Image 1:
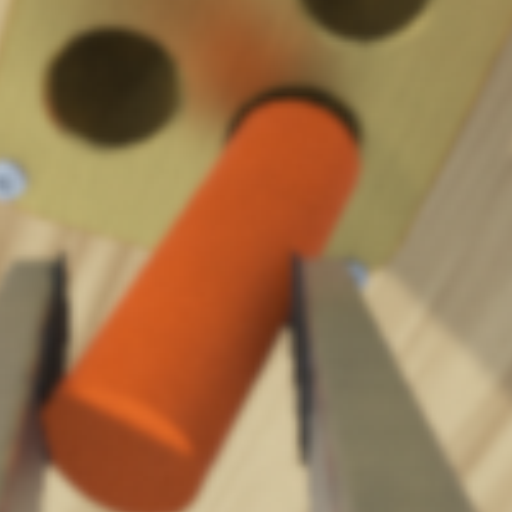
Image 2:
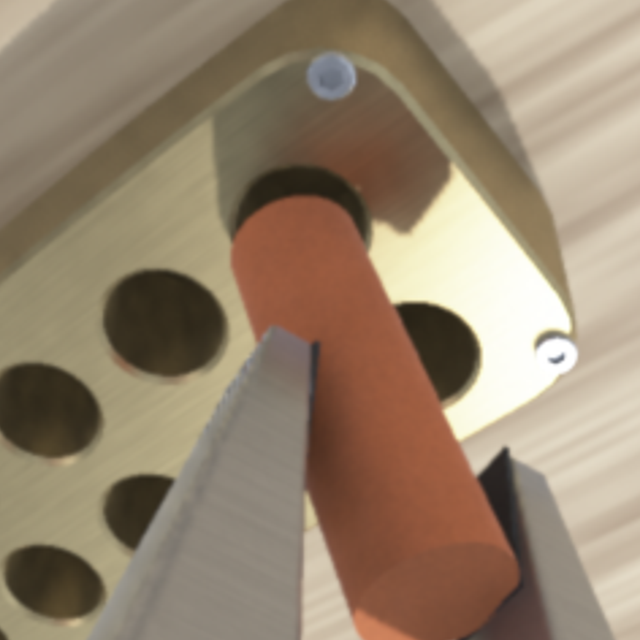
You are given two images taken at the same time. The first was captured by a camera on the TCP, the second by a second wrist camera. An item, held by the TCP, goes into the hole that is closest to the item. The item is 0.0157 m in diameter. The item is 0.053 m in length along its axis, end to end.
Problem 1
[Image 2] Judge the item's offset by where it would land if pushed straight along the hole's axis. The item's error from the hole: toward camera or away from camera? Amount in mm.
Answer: Away from camera, 0.8 mm.

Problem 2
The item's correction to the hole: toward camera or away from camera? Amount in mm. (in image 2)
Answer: Toward camera, 0.8 mm.

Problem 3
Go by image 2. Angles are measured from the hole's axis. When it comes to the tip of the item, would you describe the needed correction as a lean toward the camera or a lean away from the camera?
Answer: Away

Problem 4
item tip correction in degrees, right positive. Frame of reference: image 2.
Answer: 20
